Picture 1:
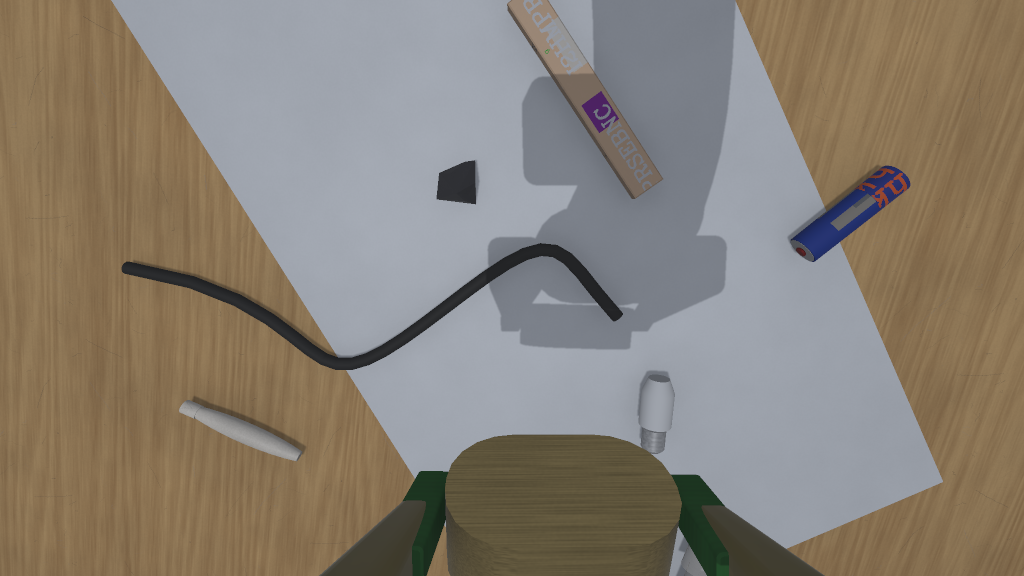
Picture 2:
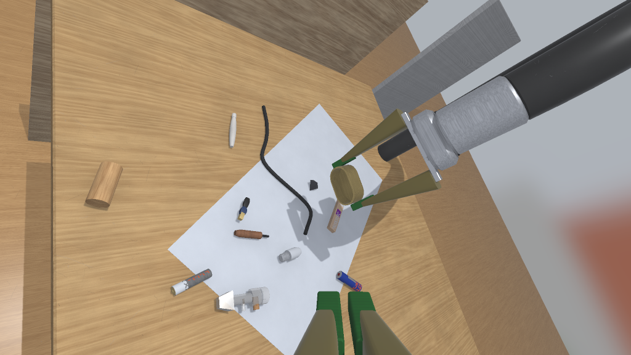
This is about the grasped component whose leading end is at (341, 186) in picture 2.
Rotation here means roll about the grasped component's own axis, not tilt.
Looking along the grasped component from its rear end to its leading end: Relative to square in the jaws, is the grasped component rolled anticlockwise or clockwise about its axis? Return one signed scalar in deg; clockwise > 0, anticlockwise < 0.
-4.2
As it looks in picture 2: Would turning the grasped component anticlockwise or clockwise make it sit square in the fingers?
anticlockwise
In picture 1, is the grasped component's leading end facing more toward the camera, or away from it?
away
